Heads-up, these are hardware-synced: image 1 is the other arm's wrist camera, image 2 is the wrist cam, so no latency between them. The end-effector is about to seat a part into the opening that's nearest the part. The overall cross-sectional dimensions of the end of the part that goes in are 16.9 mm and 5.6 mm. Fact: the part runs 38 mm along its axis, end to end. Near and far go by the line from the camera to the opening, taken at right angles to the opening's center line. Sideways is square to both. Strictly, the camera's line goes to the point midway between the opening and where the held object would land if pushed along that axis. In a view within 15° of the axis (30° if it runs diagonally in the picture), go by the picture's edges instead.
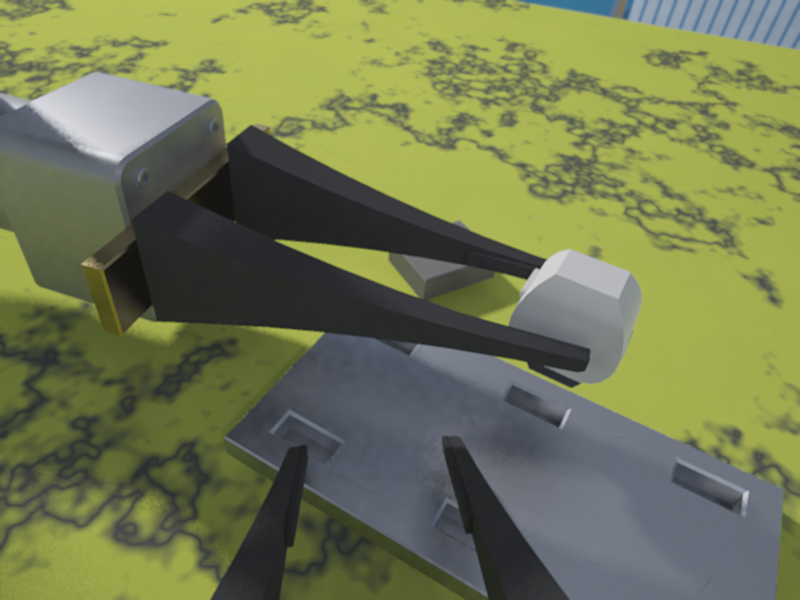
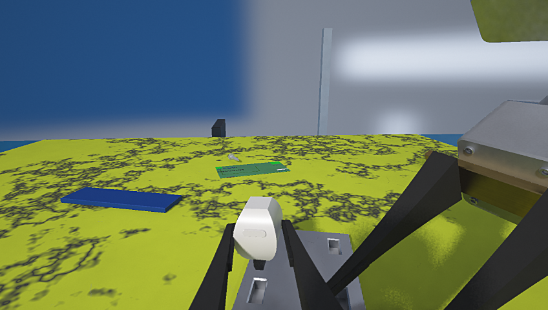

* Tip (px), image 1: (552, 373)
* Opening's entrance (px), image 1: (535, 404)
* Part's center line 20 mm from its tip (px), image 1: (571, 325)
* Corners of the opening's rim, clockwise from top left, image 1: (512, 382), (568, 408), (560, 426), (503, 399)
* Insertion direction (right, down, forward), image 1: [-0.08, 0.72, 0.69]
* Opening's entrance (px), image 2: (257, 290)
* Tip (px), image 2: (261, 262)
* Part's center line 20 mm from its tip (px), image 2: (260, 232)
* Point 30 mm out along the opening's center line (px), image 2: (257, 246)
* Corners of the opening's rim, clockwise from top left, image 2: (254, 278), (266, 279), (261, 303), (248, 301)
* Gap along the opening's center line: 18.3 mm
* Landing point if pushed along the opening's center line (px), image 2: (261, 289)
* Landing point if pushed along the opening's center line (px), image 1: (537, 410)
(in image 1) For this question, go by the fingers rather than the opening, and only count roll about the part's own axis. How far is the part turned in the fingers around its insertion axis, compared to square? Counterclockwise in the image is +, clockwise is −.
-13°
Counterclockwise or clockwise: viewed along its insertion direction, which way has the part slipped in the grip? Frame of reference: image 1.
It has slipped clockwise in the grip.
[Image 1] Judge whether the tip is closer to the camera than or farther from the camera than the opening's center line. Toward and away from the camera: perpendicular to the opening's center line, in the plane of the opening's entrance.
Closer
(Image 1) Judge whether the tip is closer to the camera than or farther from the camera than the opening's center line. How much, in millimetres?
2.3 mm closer
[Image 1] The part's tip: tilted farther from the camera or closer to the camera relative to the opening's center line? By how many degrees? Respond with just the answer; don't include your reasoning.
2 degrees closer
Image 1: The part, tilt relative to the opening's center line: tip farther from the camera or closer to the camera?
Closer
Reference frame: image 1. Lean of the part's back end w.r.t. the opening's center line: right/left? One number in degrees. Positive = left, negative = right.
0
